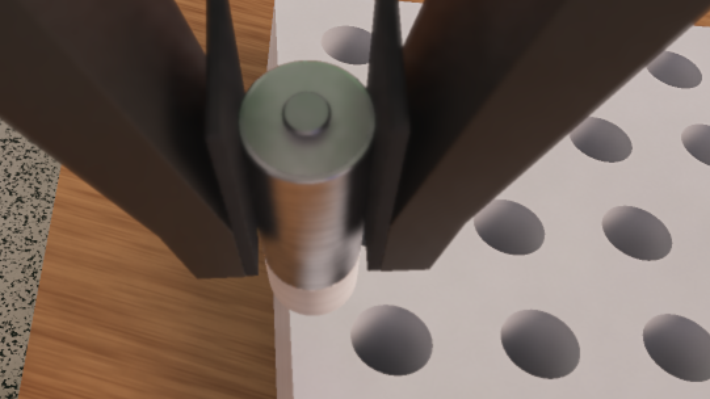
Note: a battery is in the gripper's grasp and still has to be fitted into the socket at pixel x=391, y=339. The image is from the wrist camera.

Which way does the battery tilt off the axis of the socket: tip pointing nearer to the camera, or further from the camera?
further
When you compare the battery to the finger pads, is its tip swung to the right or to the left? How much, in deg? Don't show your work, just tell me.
0.0°
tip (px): [312, 274]
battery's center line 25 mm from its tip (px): [310, 214]
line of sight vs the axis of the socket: 35.0°
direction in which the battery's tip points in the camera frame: [0.03, 0.31, 0.95]
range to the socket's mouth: 14.0 cm
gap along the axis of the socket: 13.9 mm
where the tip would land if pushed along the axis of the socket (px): [302, 321]
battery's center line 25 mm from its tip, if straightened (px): [338, 165]
